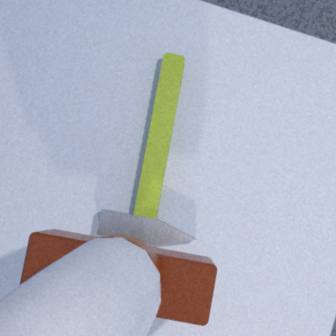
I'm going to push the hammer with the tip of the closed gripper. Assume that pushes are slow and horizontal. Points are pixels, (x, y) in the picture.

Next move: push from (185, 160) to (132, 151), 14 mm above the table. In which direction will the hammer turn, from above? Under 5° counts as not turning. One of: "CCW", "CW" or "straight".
CCW
